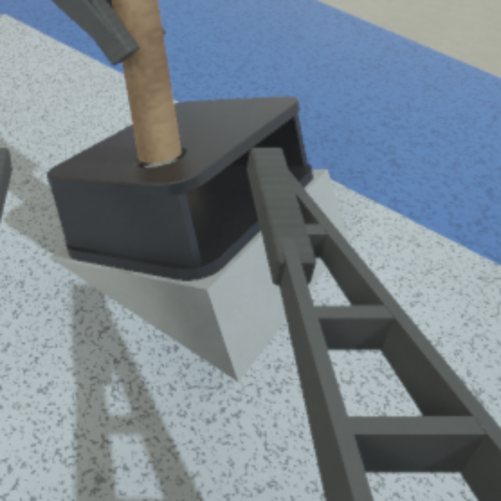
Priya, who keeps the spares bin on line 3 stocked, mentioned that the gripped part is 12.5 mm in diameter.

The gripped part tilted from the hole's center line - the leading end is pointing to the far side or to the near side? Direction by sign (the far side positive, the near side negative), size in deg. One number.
2
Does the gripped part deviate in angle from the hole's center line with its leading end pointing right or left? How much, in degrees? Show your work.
Leading end at (159, 154)
30 mm back along its center line: (143, 52)
If it were straight, that would be at (135, 53)
The difference has a component of 7.8 px right
At about 3.62 px/mm, that's 7.8 / 3.62 = 2.2 mm
Its back end leans asin(2.2 / 30) = 4° that way, so its leading end points left
Answer: Left, 4 deg
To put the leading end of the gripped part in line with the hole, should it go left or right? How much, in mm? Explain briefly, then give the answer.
Leading end at (159, 154), hole at (160, 156)
Gap along the axis ≈ 0.6 mm
Pushed straight in, it lands at (160, 156)
Its miss has a component of 0.2 px right
Scale that way ≈ 3.49 px/mm
Offset = 0.2 / 3.49 = 0.1 mm
Answer: Left, 0.1 mm
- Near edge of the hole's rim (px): (161, 163)
